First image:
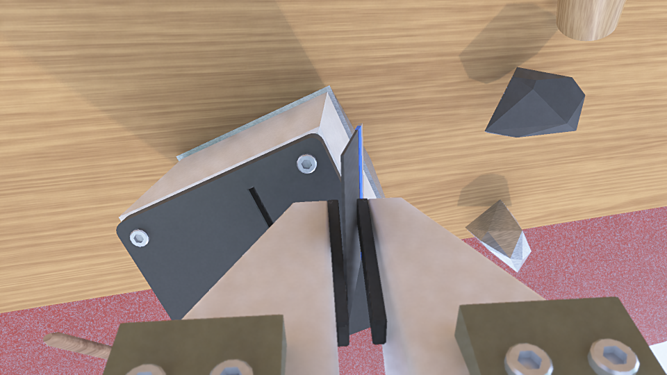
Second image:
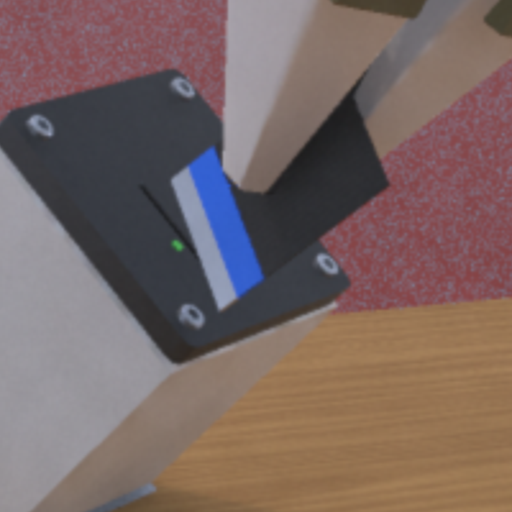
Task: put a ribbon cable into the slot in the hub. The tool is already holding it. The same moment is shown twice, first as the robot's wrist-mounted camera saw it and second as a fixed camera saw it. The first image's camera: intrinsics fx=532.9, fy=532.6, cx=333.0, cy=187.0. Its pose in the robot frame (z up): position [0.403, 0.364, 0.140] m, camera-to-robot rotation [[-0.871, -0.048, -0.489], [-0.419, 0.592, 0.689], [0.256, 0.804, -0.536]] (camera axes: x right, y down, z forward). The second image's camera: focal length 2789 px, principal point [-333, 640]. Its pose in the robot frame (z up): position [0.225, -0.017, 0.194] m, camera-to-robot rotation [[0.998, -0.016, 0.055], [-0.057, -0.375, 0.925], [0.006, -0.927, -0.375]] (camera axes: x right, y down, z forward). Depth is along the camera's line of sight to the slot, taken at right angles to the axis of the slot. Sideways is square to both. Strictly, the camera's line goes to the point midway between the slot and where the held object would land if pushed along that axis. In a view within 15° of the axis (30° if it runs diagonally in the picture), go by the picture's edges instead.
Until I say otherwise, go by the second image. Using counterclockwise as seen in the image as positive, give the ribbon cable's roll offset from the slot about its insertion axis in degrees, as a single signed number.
-23

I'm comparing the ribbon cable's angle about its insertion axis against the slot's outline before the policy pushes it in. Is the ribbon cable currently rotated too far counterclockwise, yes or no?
No.

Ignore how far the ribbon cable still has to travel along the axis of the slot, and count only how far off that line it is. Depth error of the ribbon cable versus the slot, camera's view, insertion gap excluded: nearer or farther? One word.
nearer

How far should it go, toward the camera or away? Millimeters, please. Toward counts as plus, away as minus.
-29 mm

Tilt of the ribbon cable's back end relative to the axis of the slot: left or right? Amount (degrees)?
7 degrees right

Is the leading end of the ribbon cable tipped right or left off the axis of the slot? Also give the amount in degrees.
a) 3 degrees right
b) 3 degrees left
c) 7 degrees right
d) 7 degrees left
d
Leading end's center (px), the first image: [361, 185]
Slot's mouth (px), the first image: [275, 234]
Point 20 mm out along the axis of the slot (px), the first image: [264, 270]
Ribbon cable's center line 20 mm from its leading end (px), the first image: [354, 211]
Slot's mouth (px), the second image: [187, 242]
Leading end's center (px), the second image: [196, 244]
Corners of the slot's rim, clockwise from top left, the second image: [139, 185], [143, 184], [236, 300], [232, 301]
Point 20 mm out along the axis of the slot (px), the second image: [258, 170]
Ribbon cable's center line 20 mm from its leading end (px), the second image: [283, 177]
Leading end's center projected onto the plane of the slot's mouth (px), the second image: [133, 309]
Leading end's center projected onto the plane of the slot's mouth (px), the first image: [359, 162]
